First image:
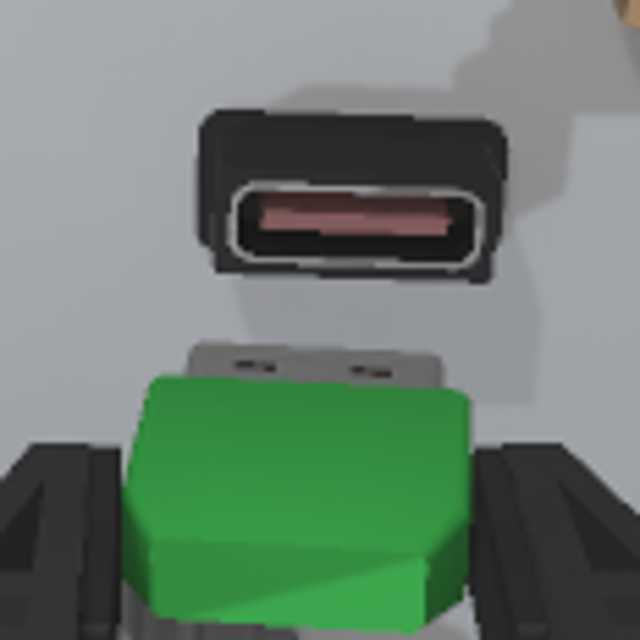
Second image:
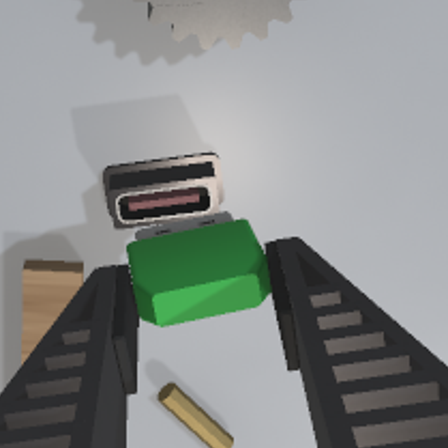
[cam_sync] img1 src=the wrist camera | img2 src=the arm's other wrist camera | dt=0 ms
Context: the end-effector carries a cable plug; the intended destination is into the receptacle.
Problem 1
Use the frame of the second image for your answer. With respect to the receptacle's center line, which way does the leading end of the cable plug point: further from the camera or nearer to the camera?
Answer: Further
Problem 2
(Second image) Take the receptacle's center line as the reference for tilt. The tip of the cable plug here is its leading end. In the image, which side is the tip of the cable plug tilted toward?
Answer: Left
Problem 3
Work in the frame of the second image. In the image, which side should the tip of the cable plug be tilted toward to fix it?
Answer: Right
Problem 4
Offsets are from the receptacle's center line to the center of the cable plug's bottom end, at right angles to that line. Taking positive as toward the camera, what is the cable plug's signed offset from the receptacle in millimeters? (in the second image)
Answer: +5 mm
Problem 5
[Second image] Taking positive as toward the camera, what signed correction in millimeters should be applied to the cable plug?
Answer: -5 mm
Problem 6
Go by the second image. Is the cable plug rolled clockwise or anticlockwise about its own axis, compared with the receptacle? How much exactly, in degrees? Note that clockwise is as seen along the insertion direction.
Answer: Anticlockwise, 2 degrees
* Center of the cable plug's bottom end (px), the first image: [315, 377]
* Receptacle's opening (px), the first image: [356, 226]
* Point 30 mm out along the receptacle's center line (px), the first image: [374, 348]
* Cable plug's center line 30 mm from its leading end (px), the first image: [292, 548]
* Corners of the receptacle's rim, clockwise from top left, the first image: [238, 188], [478, 197], [472, 263], [235, 255]
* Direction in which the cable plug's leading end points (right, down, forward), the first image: [0.11, -0.42, 0.90]
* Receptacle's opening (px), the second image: [164, 203]
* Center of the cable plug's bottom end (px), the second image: [184, 232]
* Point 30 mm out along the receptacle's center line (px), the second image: [166, 257]
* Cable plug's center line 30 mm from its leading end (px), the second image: [203, 288]
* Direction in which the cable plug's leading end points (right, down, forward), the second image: [-0.10, -0.33, 0.94]
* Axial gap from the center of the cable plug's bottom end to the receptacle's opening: 27 mm
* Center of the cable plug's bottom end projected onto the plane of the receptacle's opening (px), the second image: [180, 186]
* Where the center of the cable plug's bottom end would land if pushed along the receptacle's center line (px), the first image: [304, 264]
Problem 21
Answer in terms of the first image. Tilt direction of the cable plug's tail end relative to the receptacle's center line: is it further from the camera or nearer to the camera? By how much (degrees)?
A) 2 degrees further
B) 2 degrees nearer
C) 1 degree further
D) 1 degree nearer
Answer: A
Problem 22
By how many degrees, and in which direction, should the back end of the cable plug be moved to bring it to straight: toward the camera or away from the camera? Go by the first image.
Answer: 2°, toward the camera
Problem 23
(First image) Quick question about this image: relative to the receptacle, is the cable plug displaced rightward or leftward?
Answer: It's displaced leftward.
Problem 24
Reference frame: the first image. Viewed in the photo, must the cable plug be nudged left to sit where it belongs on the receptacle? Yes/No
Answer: No
